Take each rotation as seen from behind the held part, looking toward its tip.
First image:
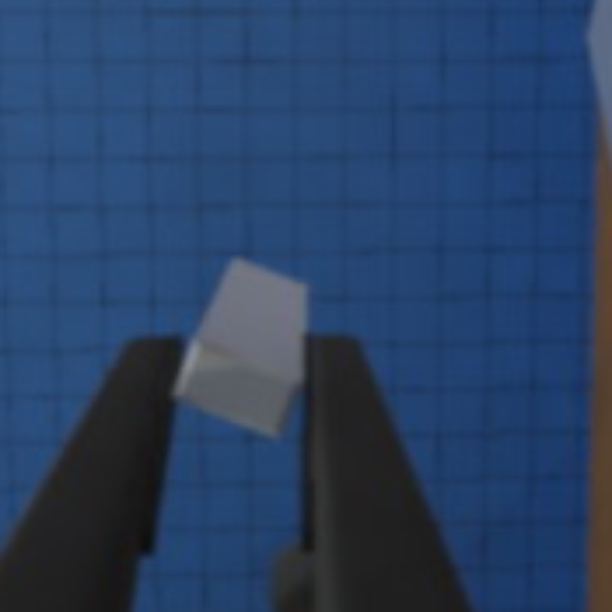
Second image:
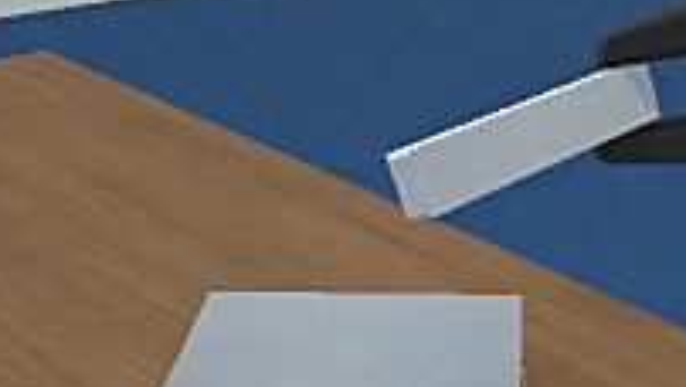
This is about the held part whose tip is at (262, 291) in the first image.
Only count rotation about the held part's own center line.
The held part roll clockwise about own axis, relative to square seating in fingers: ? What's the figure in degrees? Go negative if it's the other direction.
22
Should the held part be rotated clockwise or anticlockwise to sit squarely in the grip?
Anticlockwise
